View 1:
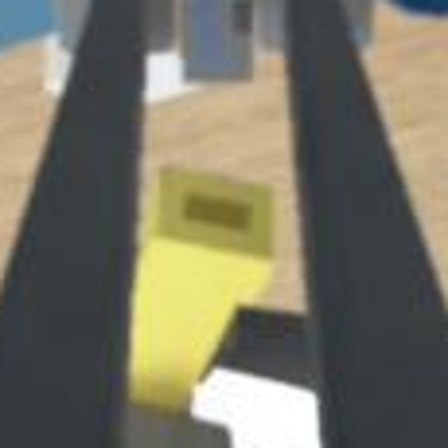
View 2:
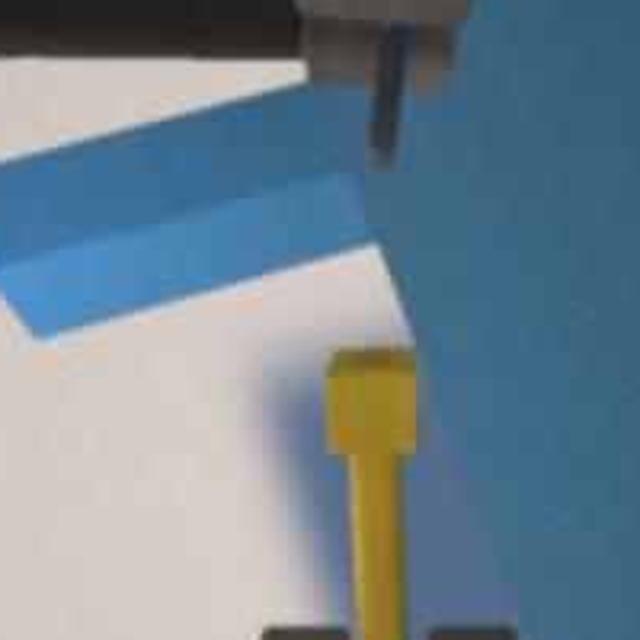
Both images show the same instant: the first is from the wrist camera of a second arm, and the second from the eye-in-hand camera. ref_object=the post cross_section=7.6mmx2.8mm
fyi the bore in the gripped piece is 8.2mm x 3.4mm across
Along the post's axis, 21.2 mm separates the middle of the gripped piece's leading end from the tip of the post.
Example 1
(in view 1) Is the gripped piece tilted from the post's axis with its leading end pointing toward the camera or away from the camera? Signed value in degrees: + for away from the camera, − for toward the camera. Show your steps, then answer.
Leading end at [218, 211]
30 mm back along its center line: [159, 343]
If it were straight, that would be at [220, 387]
The difference has a component of 37.3 px away from the camera
At about 7.46 px/mm, that's 37.3 / 7.46 = 5.0 mm
Its back end leans asin(5.0 / 30) = 10° that way, so its leading end points toward the camera
=> -10
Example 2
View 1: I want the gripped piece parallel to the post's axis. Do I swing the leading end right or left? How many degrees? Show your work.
Leading end at [218, 211]
30 mm back along its center line: [159, 343]
If it were straight, that would be at [220, 387]
The difference has a component of 61.1 px left
At about 7.79 px/mm, that's 61.1 / 7.79 = 7.8 mm
Its back end leans asin(7.8 / 30) = 15° that way, so its leading end points right
=> 15° left
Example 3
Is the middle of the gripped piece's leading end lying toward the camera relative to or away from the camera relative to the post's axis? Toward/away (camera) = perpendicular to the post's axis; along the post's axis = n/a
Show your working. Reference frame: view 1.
View 1: leading end at [218, 211], post at [216, 78]
View 2: leading end at [372, 359], post at [380, 159]
Let g be the gap along the axis, d the offset away from view 1's camera, and s the offset to the right in view 1
s ≈ 0.0 mm
In view 1 it looks 14.4 mm out along the axis: 0.74 g - 0.68 d = 14.4
In view 2 it looks 1.7 mm across the axis (right is positive): 1.0 d = 1.7
Solving: g = 21.0 mm, d = 1.7 mm
=> Away
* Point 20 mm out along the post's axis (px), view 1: [218, 216]
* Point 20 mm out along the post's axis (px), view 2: [357, 346]
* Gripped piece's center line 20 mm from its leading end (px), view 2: [380, 530]
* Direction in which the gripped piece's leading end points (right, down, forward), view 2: [-0.03, -0.94, -0.33]
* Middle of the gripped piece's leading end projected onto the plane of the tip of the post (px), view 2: [396, 162]
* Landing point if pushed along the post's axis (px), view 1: [216, 67]
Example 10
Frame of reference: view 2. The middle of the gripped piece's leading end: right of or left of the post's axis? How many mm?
1.7 mm right
